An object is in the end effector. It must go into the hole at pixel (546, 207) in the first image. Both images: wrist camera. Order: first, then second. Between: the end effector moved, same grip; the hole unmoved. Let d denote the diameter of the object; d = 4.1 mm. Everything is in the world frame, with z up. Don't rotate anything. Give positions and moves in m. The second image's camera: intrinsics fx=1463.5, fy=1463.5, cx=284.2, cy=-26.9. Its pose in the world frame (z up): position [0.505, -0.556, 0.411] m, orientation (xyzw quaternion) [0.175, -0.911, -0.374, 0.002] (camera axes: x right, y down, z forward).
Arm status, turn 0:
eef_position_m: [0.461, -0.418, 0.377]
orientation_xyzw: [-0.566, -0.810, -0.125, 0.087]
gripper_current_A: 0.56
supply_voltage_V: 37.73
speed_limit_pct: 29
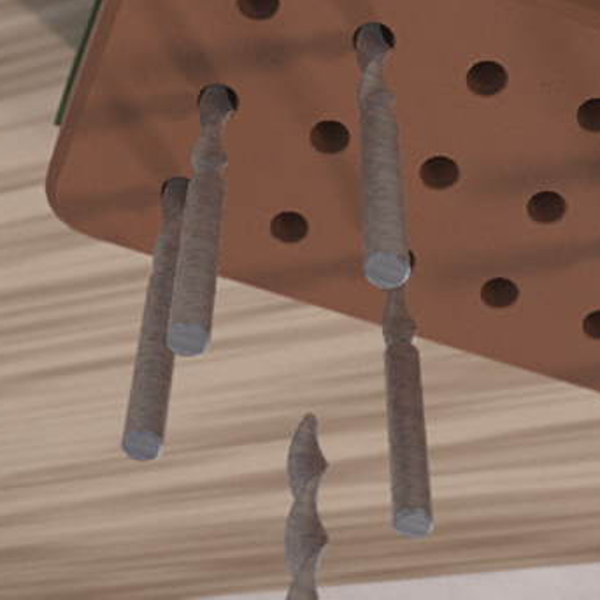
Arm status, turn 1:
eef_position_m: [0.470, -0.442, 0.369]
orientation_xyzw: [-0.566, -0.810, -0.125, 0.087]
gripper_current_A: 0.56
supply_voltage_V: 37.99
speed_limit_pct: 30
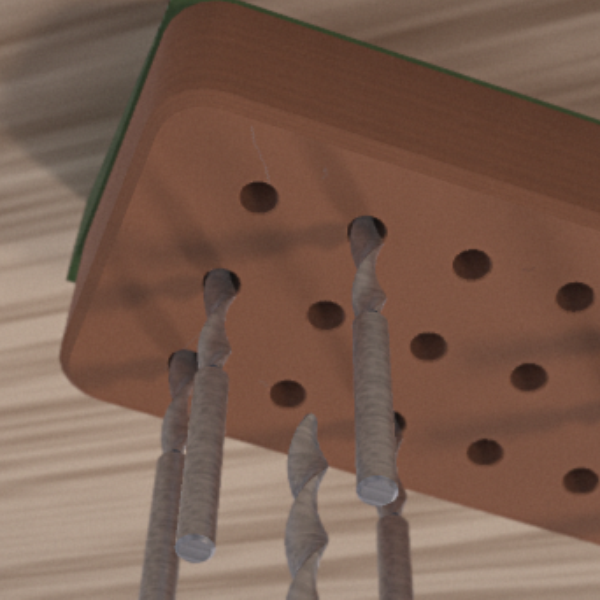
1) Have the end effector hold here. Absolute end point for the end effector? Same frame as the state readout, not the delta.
[0.470, -0.442, 0.369]
